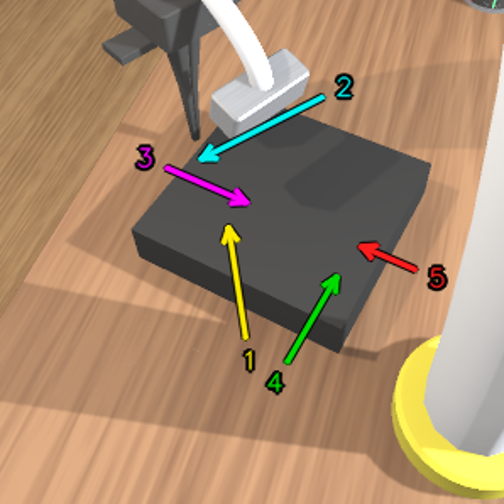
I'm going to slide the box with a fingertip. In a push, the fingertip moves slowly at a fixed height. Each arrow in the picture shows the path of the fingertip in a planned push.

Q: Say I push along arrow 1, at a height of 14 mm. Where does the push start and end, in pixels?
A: From (245, 337) to (228, 227)

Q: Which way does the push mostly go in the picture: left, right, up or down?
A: up

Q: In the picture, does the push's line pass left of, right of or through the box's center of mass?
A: Left of it

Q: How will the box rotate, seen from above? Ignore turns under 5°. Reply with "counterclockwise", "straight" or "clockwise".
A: clockwise
